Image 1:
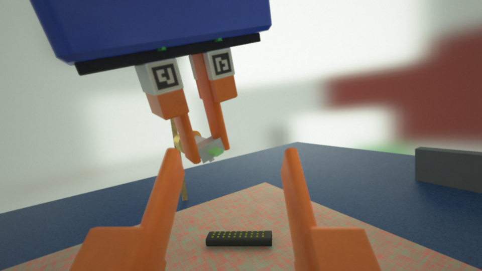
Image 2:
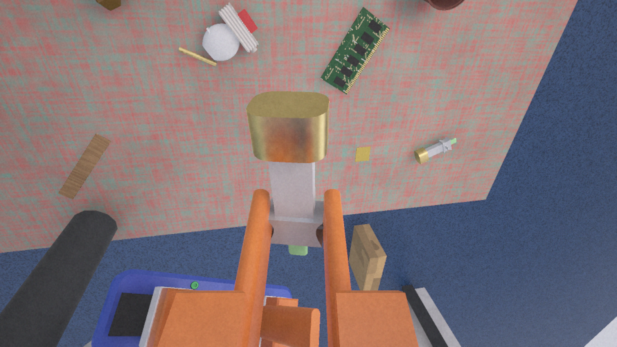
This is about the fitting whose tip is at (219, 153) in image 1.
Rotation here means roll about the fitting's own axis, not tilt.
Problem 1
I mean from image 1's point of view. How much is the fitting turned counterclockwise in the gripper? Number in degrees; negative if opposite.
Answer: 7
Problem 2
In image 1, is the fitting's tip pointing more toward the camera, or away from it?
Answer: Toward
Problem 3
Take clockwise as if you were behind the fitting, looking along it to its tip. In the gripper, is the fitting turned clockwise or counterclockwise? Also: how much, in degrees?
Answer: Clockwise, 7°
